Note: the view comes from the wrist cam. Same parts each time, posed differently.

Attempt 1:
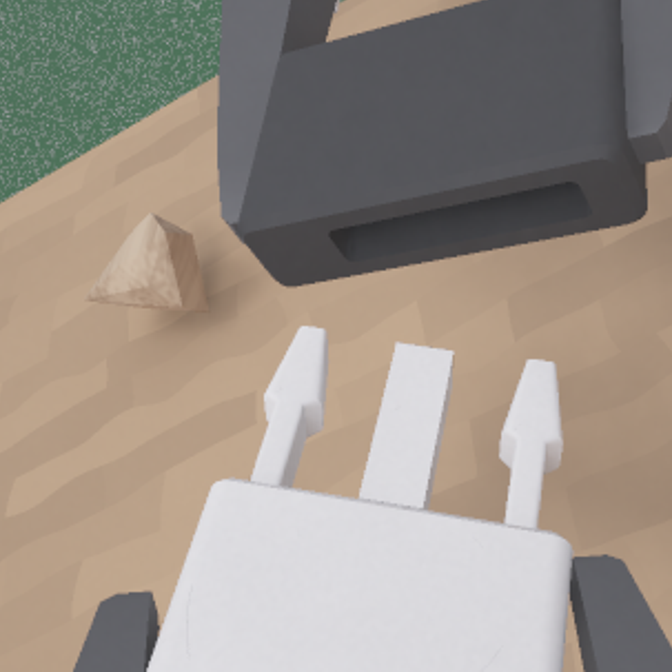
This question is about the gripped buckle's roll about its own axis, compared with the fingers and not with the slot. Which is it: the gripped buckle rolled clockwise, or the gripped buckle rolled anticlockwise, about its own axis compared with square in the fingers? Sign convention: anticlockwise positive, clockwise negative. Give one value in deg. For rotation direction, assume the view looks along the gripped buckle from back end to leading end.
-1
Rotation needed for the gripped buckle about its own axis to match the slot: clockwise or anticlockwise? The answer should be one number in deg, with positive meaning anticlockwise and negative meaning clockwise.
23
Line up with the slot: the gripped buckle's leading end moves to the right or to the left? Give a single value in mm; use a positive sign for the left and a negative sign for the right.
-2
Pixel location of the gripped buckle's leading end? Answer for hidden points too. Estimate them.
(425, 361)
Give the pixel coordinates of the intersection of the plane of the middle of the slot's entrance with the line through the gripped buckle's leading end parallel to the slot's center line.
(439, 231)

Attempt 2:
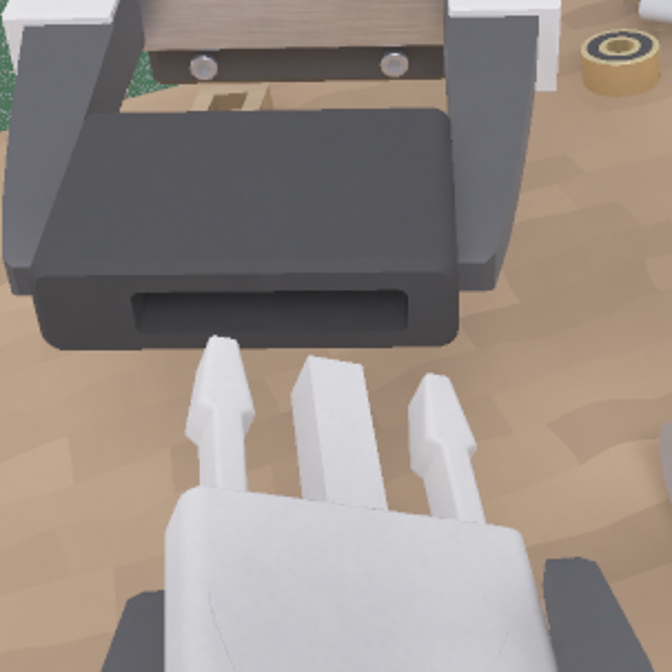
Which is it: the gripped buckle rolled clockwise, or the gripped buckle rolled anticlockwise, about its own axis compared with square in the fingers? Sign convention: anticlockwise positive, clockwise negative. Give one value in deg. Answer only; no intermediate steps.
-23
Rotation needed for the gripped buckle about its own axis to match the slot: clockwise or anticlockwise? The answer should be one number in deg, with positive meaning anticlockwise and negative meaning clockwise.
23
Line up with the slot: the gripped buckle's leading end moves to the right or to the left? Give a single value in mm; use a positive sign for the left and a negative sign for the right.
7
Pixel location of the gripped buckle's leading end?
(325, 376)
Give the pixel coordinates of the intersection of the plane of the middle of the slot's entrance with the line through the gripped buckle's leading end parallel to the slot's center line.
(329, 326)

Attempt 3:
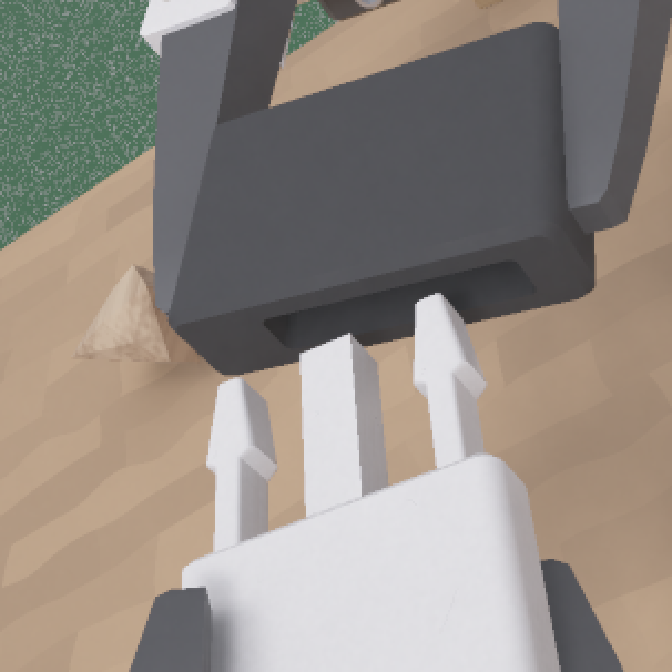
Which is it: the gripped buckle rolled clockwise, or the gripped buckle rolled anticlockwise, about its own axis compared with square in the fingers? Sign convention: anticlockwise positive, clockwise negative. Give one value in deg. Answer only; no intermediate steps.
28
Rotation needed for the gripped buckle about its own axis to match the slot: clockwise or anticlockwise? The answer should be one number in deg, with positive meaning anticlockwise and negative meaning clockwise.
-1
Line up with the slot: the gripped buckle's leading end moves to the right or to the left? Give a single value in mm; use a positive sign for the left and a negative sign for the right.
-6
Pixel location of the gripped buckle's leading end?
(338, 355)
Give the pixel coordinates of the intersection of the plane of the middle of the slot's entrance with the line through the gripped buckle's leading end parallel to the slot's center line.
(344, 313)

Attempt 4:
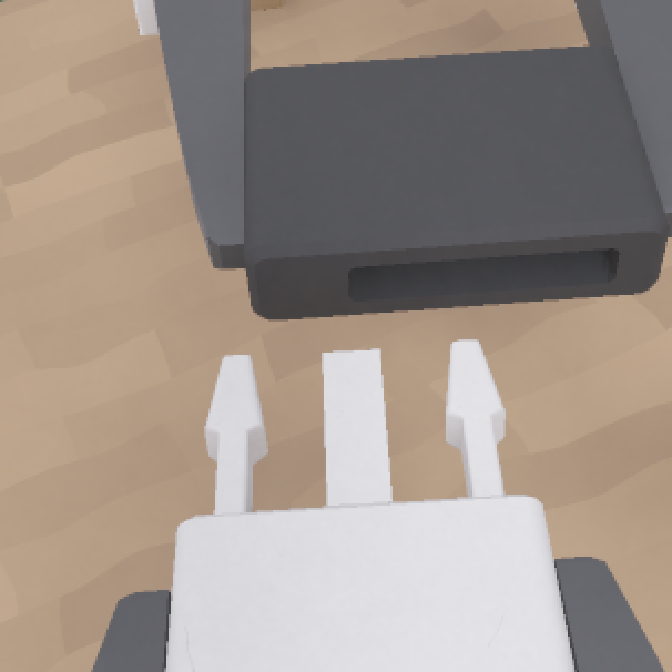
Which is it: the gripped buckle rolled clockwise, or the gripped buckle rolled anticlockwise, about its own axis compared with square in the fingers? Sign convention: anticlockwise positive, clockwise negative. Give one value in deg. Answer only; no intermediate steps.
0
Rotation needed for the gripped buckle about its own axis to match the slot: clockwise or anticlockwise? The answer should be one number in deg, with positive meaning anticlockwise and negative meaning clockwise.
0
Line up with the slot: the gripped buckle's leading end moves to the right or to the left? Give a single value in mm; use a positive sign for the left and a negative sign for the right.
-17
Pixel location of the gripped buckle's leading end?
(352, 366)
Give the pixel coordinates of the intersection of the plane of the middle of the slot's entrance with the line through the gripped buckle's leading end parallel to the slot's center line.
(346, 283)

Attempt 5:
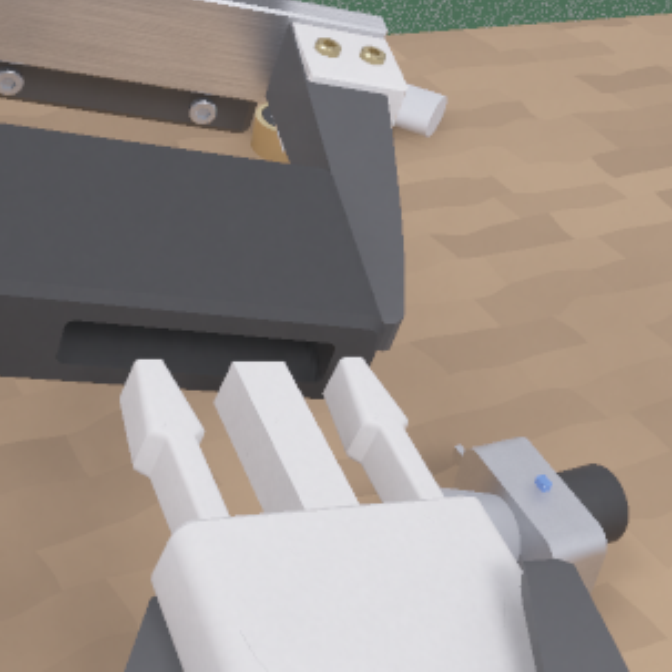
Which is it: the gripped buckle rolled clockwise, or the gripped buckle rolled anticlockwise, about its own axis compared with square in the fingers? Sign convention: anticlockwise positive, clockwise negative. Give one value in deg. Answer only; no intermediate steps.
-28
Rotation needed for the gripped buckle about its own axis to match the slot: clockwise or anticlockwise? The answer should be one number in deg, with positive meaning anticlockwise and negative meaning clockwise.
6
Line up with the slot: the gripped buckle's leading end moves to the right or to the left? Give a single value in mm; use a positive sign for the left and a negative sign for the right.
5
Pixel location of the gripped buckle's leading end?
(247, 378)
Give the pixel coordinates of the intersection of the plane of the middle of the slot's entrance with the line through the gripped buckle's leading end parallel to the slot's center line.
(236, 325)

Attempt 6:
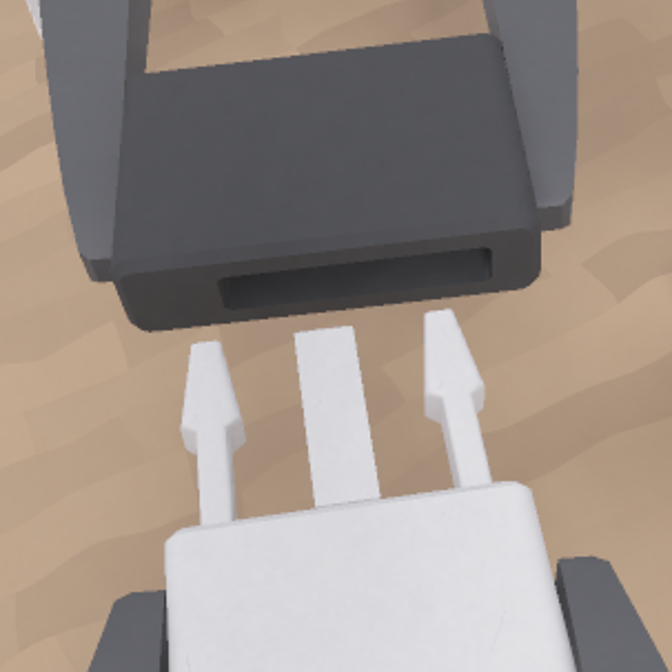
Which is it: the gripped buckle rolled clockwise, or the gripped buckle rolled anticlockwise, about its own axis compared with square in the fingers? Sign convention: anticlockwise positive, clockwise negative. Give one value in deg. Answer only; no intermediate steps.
0
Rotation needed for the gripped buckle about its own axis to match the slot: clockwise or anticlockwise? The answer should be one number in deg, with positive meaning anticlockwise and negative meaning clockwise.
4
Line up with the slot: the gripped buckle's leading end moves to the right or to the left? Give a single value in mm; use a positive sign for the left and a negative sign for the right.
-4
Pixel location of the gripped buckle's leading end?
(324, 342)
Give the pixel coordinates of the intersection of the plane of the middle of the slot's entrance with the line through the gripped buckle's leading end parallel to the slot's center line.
(319, 263)

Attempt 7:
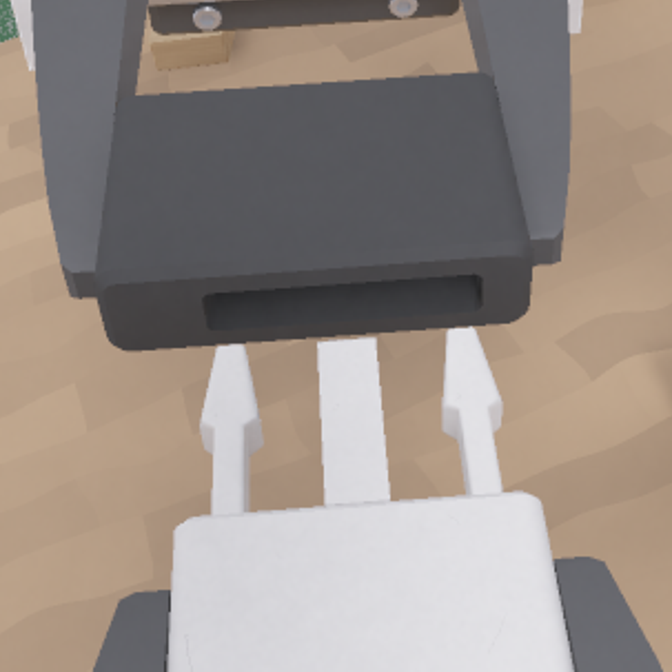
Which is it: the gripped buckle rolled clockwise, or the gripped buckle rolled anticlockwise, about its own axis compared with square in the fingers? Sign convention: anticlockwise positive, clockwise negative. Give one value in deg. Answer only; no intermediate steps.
0
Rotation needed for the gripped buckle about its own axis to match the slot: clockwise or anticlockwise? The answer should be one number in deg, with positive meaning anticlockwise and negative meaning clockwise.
0
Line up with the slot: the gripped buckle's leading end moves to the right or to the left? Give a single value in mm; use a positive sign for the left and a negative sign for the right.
0
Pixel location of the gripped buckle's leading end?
(347, 354)
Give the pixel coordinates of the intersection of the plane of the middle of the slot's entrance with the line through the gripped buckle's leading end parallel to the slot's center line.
(343, 303)

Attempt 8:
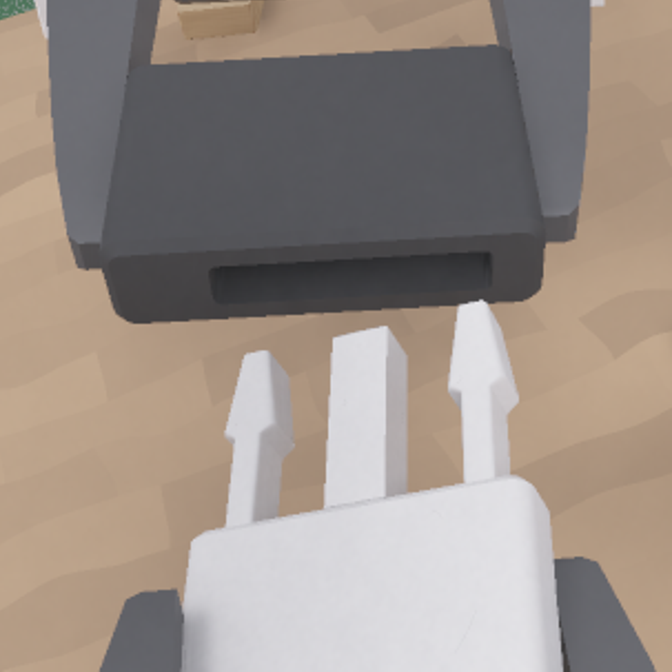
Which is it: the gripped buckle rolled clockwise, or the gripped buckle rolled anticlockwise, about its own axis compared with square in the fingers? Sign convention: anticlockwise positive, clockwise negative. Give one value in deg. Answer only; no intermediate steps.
21
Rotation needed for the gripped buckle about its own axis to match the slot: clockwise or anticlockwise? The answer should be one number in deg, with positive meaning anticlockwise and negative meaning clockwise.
-20
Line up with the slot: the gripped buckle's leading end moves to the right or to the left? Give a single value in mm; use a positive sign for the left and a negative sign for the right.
2
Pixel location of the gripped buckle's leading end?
(370, 343)
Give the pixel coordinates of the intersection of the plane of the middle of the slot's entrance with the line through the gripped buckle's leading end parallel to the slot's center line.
(367, 288)
